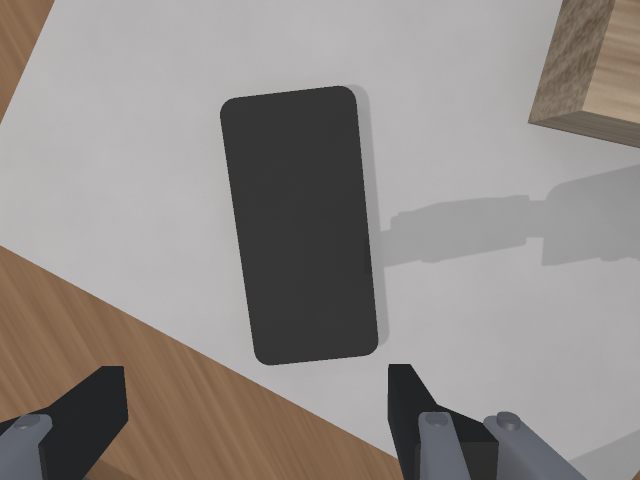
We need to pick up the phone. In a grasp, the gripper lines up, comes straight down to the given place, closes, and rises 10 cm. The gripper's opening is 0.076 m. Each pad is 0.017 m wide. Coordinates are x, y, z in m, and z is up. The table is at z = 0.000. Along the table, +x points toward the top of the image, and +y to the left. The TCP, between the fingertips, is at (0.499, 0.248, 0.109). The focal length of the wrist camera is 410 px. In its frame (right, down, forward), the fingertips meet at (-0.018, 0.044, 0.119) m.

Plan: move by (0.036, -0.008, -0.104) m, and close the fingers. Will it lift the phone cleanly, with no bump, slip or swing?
Yes
